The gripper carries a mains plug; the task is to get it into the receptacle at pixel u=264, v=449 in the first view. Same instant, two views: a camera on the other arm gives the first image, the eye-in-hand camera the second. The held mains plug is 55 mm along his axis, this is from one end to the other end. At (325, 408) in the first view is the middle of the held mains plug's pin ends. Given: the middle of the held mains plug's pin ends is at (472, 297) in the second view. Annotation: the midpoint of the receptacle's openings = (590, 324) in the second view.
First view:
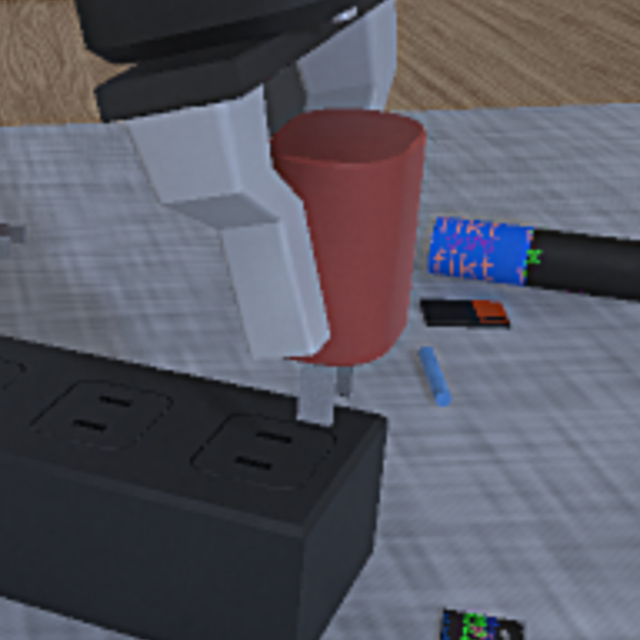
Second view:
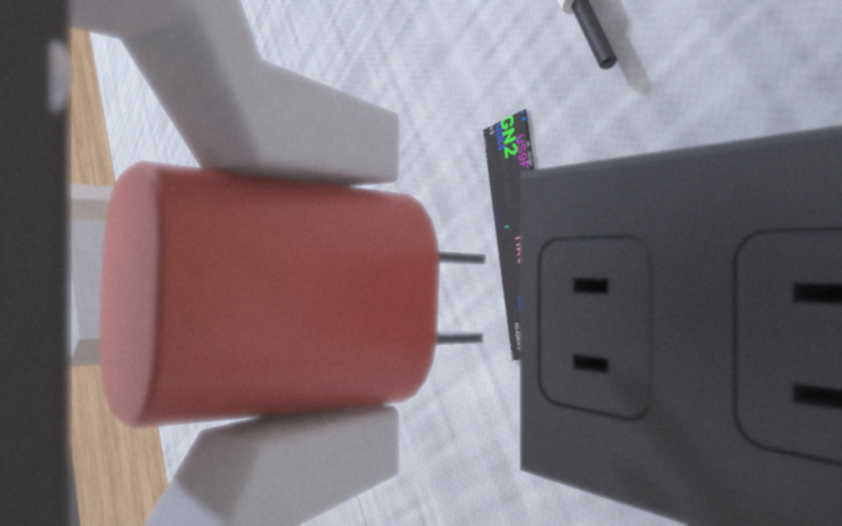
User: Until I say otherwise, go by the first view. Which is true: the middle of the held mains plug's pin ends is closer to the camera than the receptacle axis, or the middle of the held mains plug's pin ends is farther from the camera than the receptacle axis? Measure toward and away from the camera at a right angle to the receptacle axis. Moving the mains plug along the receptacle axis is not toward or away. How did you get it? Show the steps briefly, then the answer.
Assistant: The first view: tip at (325, 408), receptacle at (264, 449)
The second view: tip at (472, 297), receptacle at (590, 324)
Let g be the gap along the axis, d the offset away from the first view's camera, and s the offset to the right in the first view
s ≈ 11.0 mm
In the first view it looks 8.9 mm out along the axis: 0.88 g + 0.47 d - 0.01 s = 8.9
In the second view it looks -6.0 mm across the axis (down is positive): 0.99 d + 0.15 s = -6.0
Solving: g = 14.4 mm, d = -7.7 mm
Answer: Closer
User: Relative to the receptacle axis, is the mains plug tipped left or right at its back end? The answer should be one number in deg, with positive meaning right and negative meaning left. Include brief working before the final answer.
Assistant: Tip at (325, 408)
50 mm back along its center line: (344, 159)
If it were straight, that would be at (349, 156)
The difference has a component of 4.1 px left
At about 5.86 px/mm, that's 4.1 / 5.86 = 0.7 mm
Its back end leans asin(0.7 / 50) = 1° that way, so its tip points right
Answer: -1
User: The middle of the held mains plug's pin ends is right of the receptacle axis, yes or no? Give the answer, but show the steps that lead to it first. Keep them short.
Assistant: Tip at (325, 408), receptacle at (264, 449)
Gap along the axis ≈ 14.3 mm
Pushed straight in, it lands at (319, 473)
Its miss has a component of 56.8 px right
Scale that way ≈ 5.18 px/mm
Offset = 56.8 / 5.18 = 11.0 mm
Answer: Yes
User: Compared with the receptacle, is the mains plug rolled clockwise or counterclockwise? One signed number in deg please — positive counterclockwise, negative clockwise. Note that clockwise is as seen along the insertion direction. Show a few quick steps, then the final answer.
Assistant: Across its tip, its midline runs from (309, 404) to (341, 411)
Matched to the receptacle, that would run from (309, 404) to (341, 411)
So it's rolled about 0°
Answer: 0
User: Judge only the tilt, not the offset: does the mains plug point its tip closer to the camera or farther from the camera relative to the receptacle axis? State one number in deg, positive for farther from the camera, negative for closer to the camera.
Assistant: 2
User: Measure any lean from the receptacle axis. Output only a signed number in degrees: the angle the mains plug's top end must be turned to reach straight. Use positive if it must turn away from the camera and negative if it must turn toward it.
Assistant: 2
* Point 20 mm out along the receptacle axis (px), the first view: (270, 360)
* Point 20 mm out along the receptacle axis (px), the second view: (501, 332)
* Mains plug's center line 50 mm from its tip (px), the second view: (165, 293)
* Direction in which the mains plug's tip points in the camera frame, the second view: [0.79, 0.04, 0.61]
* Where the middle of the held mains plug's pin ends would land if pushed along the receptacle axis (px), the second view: (533, 295)
